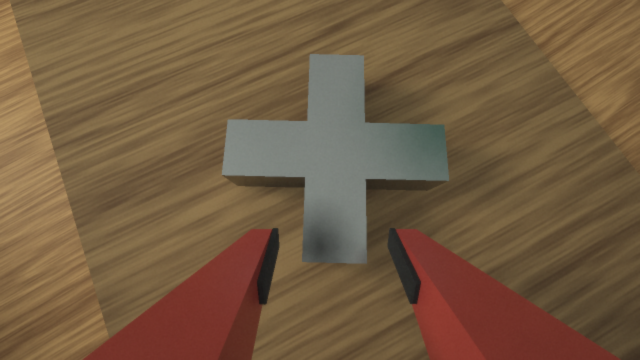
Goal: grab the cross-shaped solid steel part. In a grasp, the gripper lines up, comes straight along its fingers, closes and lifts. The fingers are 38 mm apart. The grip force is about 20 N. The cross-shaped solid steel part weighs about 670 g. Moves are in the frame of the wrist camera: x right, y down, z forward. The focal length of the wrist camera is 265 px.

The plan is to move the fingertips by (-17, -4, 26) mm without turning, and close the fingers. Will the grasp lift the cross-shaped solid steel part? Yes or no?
No

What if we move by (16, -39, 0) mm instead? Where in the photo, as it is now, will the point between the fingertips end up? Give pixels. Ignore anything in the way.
(379, 125)

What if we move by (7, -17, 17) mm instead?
(348, 186)

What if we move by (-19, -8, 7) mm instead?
(280, 210)
